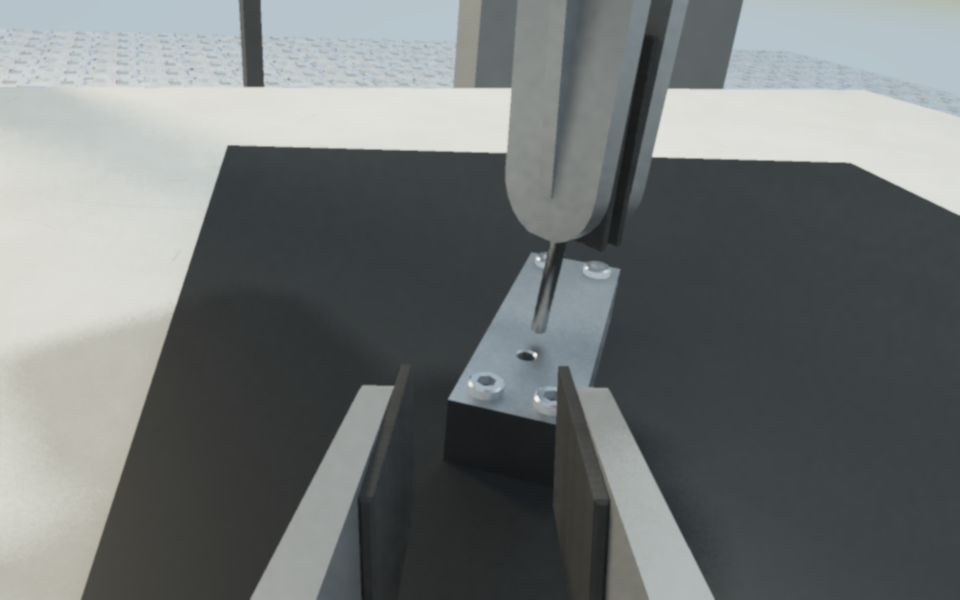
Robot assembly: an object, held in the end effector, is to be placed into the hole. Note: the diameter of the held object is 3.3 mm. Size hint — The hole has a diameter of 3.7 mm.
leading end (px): (538,330)
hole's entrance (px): (526,355)
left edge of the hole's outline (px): (517,354)
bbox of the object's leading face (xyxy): [530, 326, 545, 334]
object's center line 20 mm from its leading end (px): (557,244)
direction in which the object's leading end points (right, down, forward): [-0.15, 0.85, 0.51]
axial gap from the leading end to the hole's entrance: 2.3 mm
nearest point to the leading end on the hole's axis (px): (527,345)
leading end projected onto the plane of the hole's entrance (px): (536,339)
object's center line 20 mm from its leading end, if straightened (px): (550,241)
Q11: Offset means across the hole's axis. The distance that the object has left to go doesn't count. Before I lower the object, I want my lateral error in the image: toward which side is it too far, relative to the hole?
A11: The right.
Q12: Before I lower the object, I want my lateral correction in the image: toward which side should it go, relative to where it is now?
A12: The left.
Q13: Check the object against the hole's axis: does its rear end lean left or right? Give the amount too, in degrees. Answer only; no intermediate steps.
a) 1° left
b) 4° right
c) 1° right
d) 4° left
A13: b
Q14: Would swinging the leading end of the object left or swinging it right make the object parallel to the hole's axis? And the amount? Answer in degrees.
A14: right, 4°
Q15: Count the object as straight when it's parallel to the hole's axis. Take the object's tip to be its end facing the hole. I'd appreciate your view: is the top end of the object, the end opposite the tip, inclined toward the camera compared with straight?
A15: Yes
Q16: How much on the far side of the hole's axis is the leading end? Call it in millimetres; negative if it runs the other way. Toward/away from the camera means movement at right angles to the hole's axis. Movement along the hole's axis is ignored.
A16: 6.8
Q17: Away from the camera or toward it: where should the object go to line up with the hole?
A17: Toward it
